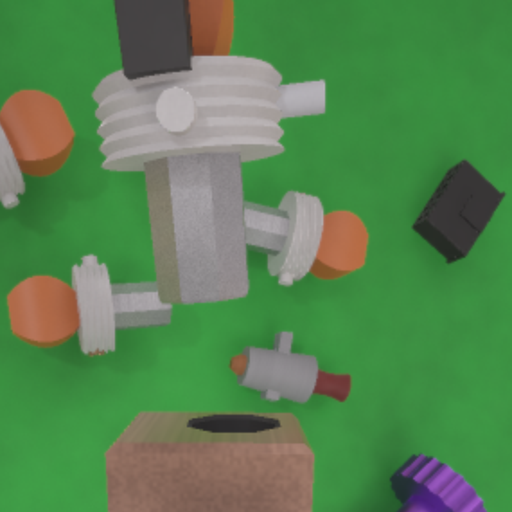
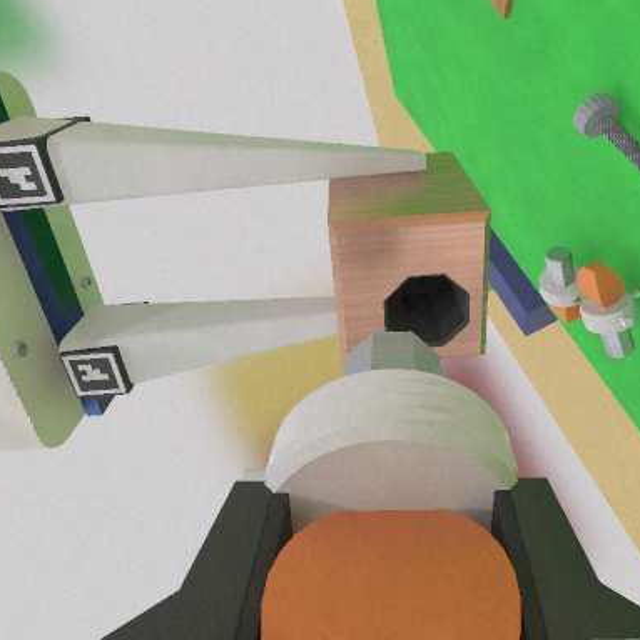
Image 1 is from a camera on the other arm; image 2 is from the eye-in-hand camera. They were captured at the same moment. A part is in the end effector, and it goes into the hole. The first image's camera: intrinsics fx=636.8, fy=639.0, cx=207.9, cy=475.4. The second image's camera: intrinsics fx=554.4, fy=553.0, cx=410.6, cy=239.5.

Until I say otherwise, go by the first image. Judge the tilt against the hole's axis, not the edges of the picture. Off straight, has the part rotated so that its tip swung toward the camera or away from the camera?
Away from the camera
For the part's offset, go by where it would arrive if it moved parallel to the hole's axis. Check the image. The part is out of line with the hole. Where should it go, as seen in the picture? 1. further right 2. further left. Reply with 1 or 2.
1
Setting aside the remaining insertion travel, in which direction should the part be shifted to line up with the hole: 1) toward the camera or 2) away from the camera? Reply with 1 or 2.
2
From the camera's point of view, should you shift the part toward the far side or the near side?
The far side
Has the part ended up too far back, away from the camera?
No
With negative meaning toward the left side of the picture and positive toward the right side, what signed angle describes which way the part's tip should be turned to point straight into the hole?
-5°
